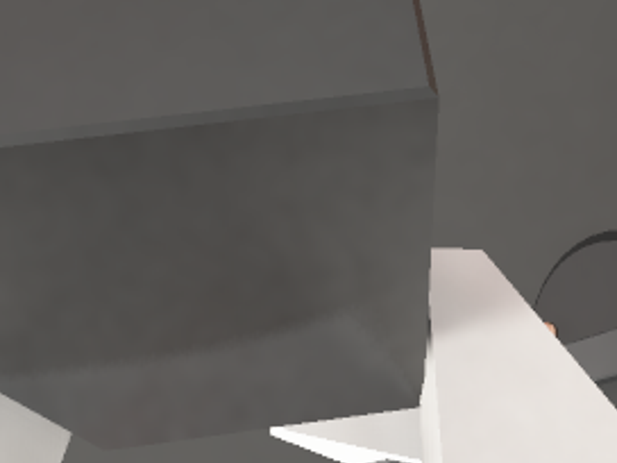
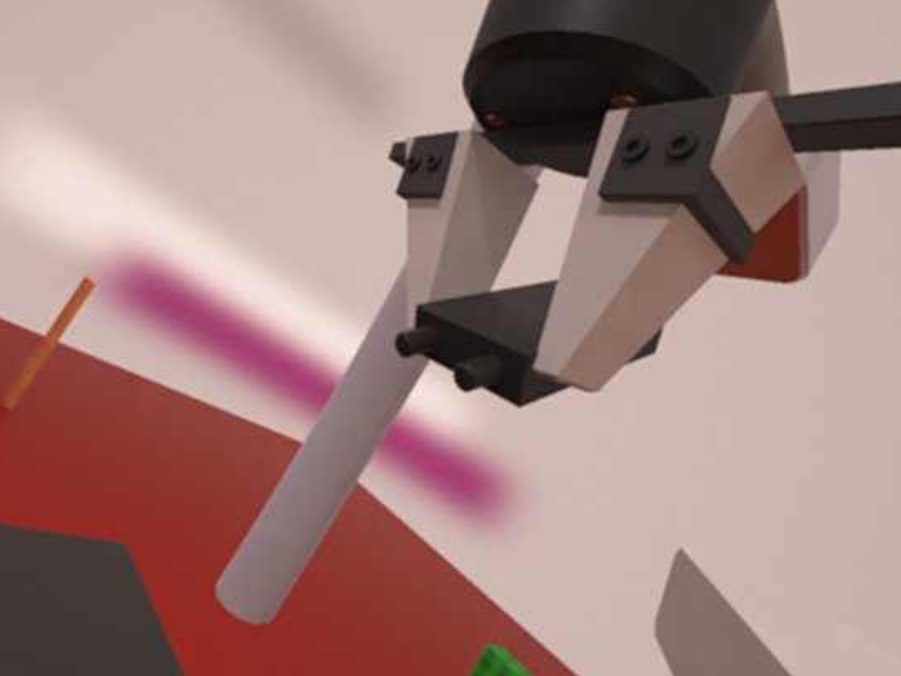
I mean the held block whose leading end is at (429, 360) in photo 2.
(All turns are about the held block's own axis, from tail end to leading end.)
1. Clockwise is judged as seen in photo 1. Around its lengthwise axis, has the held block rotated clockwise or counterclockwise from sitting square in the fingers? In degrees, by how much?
7 degrees counterclockwise
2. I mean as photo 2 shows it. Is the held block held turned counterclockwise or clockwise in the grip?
Clockwise
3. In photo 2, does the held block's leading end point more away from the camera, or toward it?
Toward
